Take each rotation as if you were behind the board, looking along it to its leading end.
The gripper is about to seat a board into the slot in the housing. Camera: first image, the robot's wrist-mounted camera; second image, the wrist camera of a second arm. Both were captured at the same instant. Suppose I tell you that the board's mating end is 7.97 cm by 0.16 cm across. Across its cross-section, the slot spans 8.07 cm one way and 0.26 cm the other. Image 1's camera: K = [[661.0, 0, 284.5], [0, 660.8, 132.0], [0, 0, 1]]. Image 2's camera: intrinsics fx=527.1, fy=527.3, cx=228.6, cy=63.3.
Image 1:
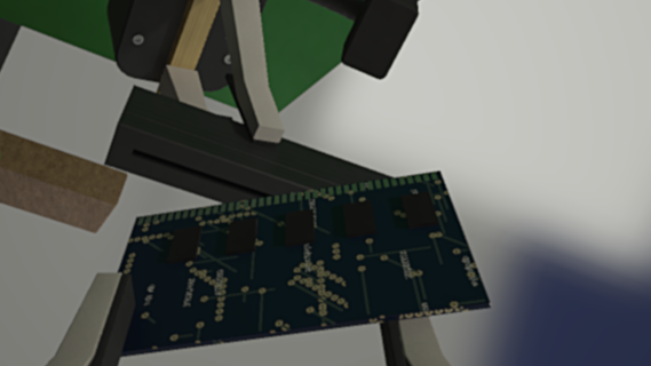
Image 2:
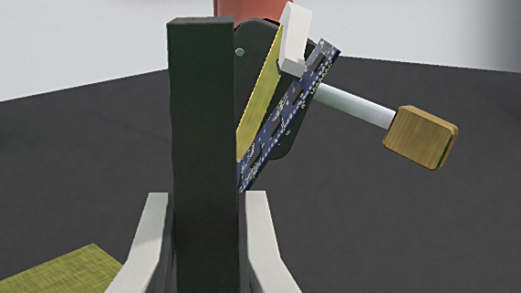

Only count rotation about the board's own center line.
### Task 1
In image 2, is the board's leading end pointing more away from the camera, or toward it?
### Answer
toward
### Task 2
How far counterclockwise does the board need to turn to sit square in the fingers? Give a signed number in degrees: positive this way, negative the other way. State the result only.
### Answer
-10
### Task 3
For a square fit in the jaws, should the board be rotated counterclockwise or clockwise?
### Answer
clockwise
